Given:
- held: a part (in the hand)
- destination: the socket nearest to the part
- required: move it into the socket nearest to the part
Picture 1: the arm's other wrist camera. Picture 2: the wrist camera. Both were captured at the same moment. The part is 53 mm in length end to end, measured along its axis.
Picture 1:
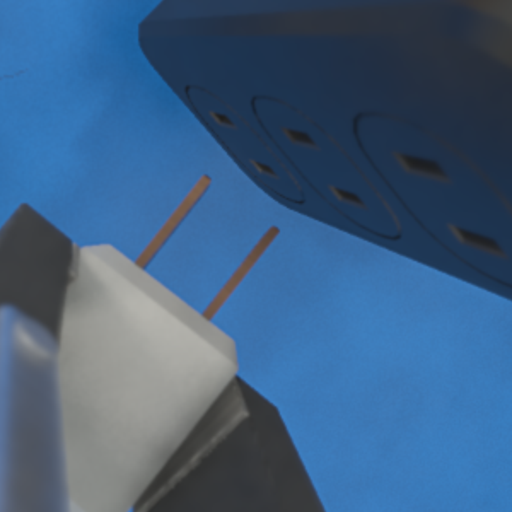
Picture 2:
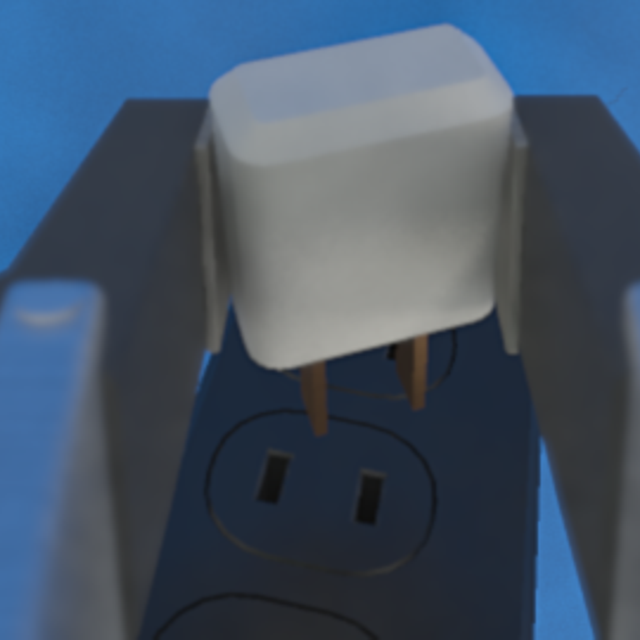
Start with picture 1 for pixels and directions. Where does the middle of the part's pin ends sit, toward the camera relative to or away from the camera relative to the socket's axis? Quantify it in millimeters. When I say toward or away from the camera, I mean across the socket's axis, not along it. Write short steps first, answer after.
Picture 1: tip at [240, 205], socket at [324, 168]
Picture 2: tip at [362, 403], socket at [321, 486]
Let g be the gap along the axis, d the offset away from picture 1's camera, and s the offset downward in picture 1
s ≈ -5.0 mm
In picture 1 it looks 12.4 mm out along the axis: 0.97 g + 0.26 d + 0.01 s = 12.4
In picture 2 it looks 10.5 mm out along the axis: 0.63 g + 0.73 d - 0.27 s = 10.5
Solving: g = 12.3 mm, d = 1.9 mm
Answer: away, 1.9 mm
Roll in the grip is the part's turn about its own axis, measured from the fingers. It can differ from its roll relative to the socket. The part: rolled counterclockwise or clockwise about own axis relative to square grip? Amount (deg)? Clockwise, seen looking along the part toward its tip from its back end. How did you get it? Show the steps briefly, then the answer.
Across its tip, its midline runs from [203, 177] to [277, 233]
Square in the fingers, that would run from [206, 175] to [273, 234]
So it's rolled about 18° counterclockwise
Answer: counterclockwise, 18°
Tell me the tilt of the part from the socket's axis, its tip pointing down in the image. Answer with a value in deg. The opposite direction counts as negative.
-7
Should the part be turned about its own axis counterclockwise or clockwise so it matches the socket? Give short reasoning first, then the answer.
Across its tip, its midline runs from [203, 177] to [277, 233]
Matched to the socket, that would run from [209, 175] to [269, 233]
So it's rolled about 28° counterclockwise
Answer: clockwise
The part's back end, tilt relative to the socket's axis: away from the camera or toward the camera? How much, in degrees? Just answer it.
toward, 4°
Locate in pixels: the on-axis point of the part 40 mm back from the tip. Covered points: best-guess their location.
[78, 410]
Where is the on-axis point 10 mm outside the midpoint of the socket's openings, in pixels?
[276, 215]
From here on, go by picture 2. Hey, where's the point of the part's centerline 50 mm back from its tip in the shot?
[359, 91]
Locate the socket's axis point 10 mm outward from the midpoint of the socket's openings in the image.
[327, 433]
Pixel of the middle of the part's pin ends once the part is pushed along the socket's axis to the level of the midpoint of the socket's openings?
[354, 468]
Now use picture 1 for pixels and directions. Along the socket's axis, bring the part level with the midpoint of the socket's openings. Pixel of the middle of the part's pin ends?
[297, 148]
